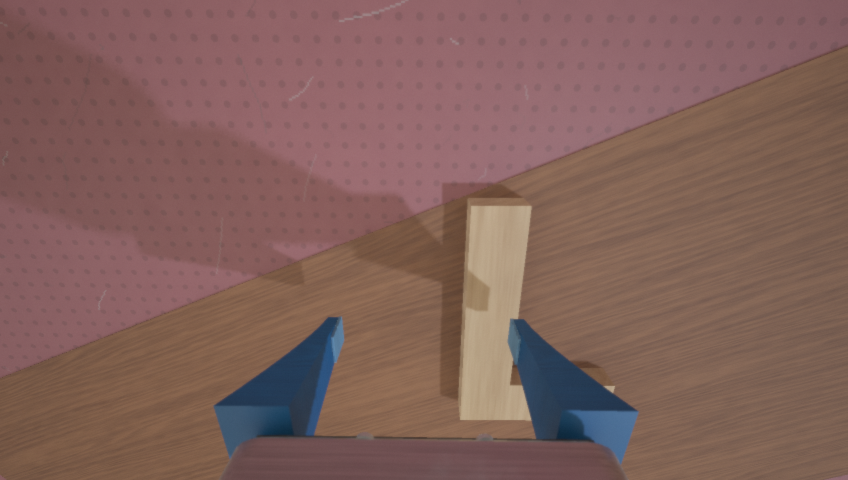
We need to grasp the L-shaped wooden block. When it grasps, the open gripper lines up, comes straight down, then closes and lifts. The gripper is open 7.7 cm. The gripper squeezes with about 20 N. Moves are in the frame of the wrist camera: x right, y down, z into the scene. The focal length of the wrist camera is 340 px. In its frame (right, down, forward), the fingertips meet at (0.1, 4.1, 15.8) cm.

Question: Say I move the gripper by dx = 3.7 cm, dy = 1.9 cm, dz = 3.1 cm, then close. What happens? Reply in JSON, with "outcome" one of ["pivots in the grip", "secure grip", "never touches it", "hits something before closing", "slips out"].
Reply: {"outcome": "secure grip"}

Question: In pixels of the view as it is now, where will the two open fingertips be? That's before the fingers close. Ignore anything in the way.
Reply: (422, 347) and (560, 349)

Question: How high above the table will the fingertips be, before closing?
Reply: 0.7 cm

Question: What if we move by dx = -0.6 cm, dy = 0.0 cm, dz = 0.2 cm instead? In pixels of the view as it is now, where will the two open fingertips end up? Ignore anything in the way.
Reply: (330, 327) and (494, 329)

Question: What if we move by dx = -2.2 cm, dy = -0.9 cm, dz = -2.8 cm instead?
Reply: (268, 324) and (468, 326)
